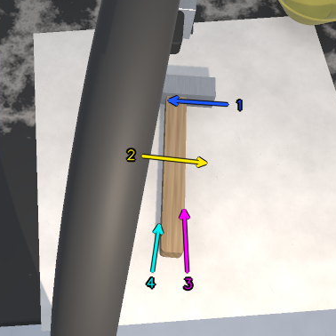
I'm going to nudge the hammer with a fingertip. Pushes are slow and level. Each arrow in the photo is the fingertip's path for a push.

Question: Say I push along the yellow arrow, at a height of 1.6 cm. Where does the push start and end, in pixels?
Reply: From (143, 156) to (205, 162)

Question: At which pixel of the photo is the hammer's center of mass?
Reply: (178, 98)

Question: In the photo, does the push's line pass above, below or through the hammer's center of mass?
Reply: Below it

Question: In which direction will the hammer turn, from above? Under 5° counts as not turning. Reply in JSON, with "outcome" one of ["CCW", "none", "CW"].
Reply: {"outcome": "CCW"}
